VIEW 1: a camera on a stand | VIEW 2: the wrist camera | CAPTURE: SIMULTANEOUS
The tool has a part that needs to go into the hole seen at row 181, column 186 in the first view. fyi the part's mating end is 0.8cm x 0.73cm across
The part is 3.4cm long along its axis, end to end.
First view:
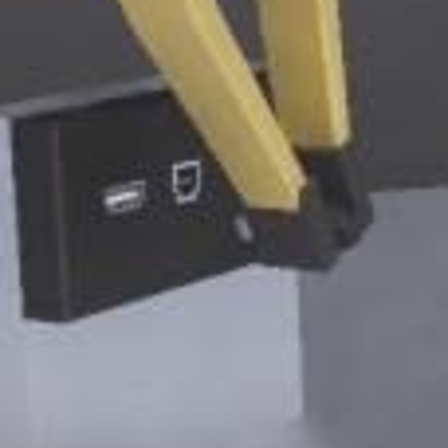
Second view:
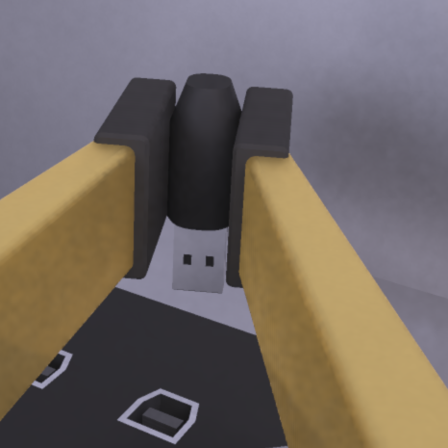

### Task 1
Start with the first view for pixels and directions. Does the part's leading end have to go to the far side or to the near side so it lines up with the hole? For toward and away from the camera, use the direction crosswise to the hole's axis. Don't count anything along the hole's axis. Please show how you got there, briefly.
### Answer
The first view: leading end at (246, 222), hole at (186, 181)
The second view: leading end at (199, 280), hole at (163, 413)
Let g be the gap along the axis, d the offset away from the first view's camera, and s the offset downward in the first view
s ≈ 9.4 mm
In the first view it looks 16.5 mm out along the axis: 0.79 g + 0.62 d - 0.01 s = 16.5
In the second view it looks 5.3 mm across the axis (right is positive): -0.72 d + 0.69 s = 5.3
Solving: g = 19.7 mm, d = 1.6 mm
=> near side
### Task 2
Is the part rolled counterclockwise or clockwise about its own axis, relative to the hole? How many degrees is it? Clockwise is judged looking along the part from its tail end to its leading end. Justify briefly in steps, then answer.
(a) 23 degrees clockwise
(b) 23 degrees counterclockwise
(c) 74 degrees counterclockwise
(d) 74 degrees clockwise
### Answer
Across its leading end, its midline runs from (242, 210) to (250, 233)
Matched to the hole, that would run from (245, 208) to (246, 235)
So it's rolled about 23° counterclockwise
=> b
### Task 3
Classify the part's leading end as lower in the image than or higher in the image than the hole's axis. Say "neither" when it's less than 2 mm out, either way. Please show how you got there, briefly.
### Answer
Leading end at (246, 222), hole at (186, 181)
Gap along the axis ≈ 19.7 mm
Pushed straight in, it lands at (187, 217)
Its miss has a component of 35.2 px toward the bottom of the picture
Scale that way ≈ 3.73 px/mm
Offset = 35.2 / 3.73 = 9.4 mm
=> lower
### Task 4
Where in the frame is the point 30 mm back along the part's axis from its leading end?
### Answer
(340, 230)
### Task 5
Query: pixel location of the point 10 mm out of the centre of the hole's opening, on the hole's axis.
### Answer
(216, 183)
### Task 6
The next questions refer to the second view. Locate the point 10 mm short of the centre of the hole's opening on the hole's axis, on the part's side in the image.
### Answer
(164, 360)
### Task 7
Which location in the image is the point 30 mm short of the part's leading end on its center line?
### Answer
(207, 106)
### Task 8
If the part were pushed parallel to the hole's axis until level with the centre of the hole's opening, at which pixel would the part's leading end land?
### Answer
(195, 382)
